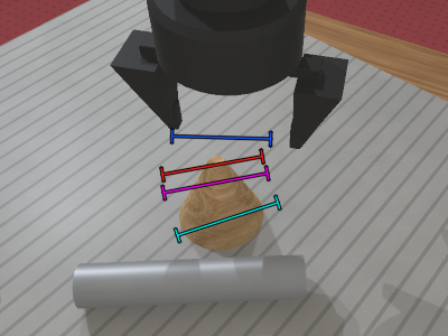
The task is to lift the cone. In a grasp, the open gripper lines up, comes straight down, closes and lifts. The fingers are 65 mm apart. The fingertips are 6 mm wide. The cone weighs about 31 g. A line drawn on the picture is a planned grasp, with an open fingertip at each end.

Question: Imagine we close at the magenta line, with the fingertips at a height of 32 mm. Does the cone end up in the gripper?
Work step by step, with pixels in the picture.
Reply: Open fingertips: [163, 192] and [267, 173]
Way in: clear.
The fingers overlap it by 21 mm from their tips.
Width at the pads: 26 mm
Once gripped, the pads press on it about 25° from head-on.
Weight: about 31 g
Center of mass: [220, 200], 2 mm horizontally from the middle of where it's gripped
The pads can hold that.
Answer: Yes
